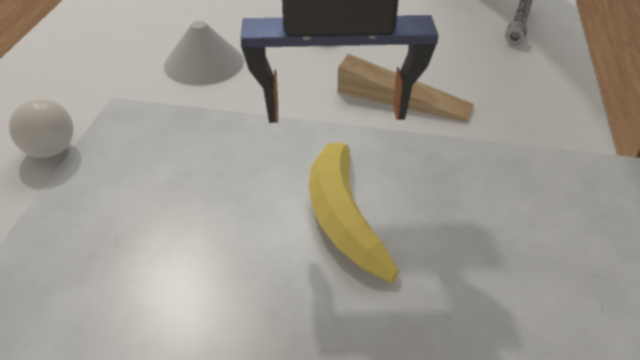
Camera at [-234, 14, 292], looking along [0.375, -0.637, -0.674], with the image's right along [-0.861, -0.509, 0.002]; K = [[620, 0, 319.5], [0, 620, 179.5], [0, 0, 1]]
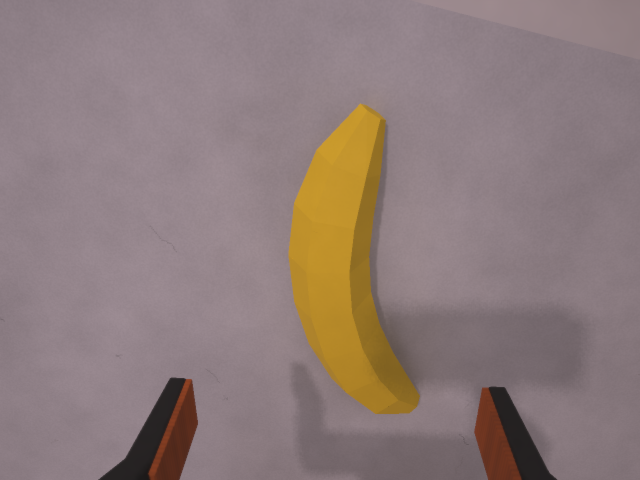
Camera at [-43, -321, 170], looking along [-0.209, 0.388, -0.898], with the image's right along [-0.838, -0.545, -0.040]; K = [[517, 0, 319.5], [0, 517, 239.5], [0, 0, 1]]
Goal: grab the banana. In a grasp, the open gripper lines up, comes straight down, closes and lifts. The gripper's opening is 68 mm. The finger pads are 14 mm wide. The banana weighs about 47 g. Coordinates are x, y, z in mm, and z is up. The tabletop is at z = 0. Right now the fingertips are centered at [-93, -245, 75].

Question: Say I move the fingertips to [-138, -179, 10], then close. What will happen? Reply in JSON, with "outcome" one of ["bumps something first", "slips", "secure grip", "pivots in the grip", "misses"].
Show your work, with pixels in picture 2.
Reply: Open fingertips: [259, 435] and [420, 440]
Their height above the table: 10 mm
Way in: clear.
Between the pads: nothing. They close 8 mm to the side of it.
Answer: {"outcome": "misses"}

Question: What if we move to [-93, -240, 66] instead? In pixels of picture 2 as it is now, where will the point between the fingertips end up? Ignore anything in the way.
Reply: [324, 392]

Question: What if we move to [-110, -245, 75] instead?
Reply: [393, 435]

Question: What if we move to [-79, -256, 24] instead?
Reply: [319, 248]

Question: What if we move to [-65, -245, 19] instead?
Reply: [268, 245]
